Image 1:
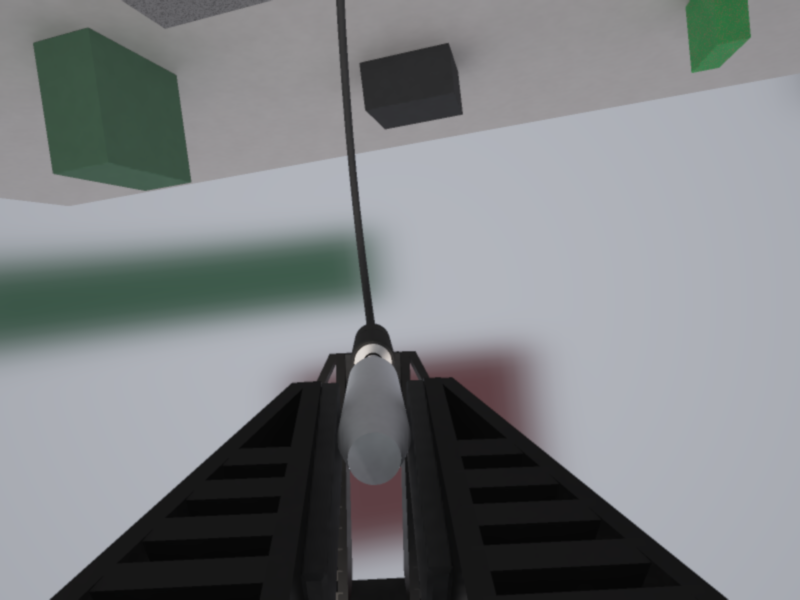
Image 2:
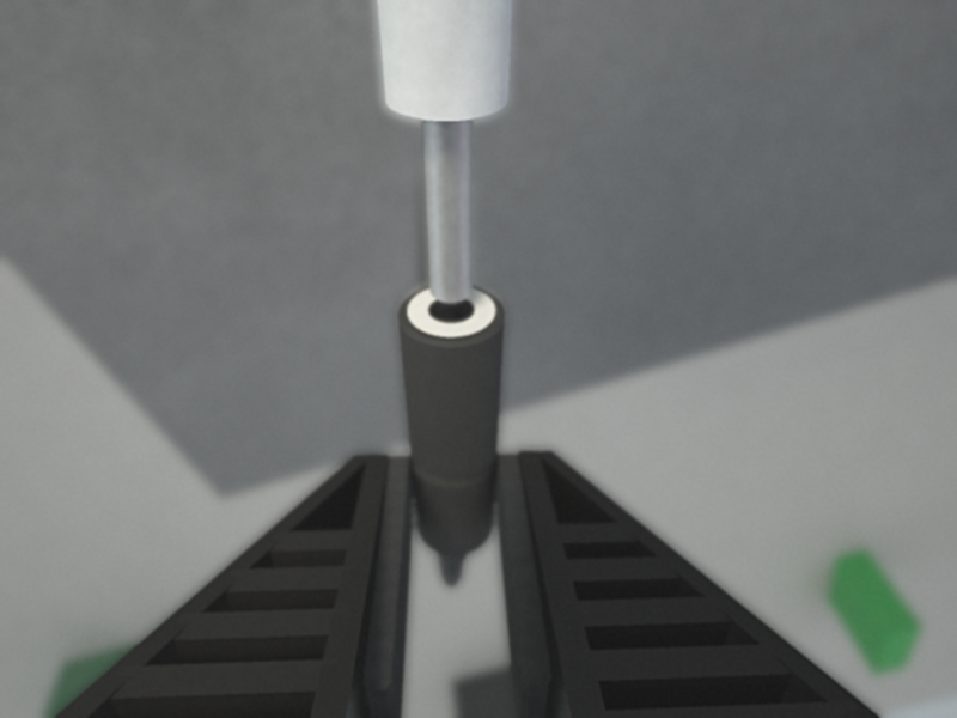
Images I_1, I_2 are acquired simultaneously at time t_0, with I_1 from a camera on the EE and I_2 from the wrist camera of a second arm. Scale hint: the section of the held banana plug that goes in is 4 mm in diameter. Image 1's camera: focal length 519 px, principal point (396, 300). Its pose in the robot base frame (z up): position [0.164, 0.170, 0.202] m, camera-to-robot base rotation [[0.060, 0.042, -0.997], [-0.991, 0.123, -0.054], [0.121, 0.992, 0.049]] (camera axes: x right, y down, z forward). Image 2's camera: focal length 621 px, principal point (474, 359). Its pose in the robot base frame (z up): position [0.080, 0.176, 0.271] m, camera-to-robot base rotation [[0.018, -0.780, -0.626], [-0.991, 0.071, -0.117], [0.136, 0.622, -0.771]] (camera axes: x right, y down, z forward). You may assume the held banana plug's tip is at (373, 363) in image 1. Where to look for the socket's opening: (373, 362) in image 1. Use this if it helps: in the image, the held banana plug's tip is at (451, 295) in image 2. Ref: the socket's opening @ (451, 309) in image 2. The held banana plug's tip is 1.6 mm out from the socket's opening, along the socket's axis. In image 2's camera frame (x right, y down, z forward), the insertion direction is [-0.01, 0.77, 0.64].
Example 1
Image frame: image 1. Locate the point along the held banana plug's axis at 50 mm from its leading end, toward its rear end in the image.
(374, 434)
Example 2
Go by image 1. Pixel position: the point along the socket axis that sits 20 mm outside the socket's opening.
(373, 381)
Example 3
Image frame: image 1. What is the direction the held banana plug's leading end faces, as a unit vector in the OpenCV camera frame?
[-0.05, -0.07, 1.00]
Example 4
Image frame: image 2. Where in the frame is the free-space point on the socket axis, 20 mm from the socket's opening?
(447, 94)
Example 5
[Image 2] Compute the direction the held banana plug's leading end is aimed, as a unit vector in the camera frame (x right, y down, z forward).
[-0.01, 0.76, 0.64]
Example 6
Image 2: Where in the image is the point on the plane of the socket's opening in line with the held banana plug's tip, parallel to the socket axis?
(451, 309)
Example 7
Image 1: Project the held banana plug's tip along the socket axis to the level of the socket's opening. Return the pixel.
(373, 361)
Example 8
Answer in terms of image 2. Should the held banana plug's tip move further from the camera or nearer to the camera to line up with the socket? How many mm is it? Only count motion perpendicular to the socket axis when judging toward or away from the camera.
0 mm
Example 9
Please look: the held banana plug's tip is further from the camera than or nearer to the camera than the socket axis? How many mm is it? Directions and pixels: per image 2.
0 mm
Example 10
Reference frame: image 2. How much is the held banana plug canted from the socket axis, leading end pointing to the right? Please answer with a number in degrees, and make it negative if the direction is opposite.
0
